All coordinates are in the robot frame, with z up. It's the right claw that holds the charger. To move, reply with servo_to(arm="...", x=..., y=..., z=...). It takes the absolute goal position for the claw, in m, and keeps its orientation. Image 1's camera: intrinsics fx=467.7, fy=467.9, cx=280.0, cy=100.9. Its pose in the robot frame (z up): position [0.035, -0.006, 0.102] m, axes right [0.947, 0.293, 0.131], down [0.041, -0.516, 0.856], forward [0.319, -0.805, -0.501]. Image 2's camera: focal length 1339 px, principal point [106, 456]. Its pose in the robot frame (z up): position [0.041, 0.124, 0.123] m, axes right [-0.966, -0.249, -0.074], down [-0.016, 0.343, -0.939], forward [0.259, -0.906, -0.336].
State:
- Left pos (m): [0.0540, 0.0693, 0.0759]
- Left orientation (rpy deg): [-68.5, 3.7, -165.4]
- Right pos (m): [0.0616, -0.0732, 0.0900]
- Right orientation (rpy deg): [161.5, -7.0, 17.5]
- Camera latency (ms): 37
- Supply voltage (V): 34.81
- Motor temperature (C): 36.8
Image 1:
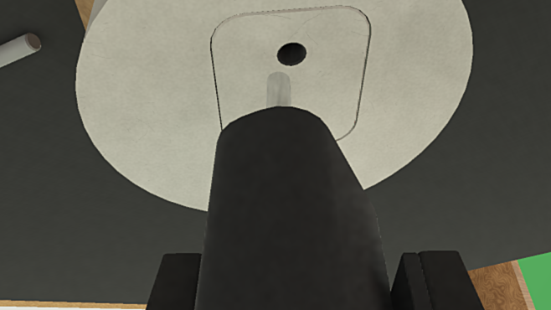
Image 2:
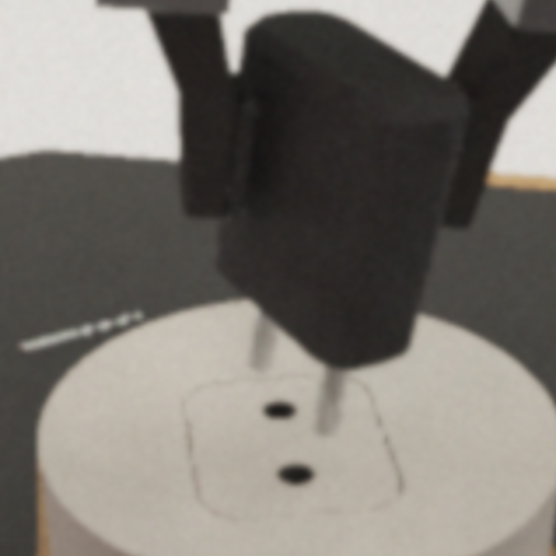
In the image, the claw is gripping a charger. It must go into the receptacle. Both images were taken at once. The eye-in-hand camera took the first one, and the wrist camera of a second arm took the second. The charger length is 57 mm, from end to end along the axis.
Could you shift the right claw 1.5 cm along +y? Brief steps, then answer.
Now at [0.0616, -0.0732, 0.0900]
Move by [0.0000, 0.0150, 0.0000]
x: 0.0616 + 0.0000 = 0.0616
y: -0.0732 + 0.0150 = -0.0582
z: 0.0900 + 0.0000 = 0.0900
Answer: servo_to(arm="right", x=0.0616, y=-0.0582, z=0.0900)

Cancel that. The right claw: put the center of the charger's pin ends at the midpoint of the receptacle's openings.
servo_to(arm="right", x=0.0631, y=-0.0783, z=0.0808)

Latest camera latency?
37 ms
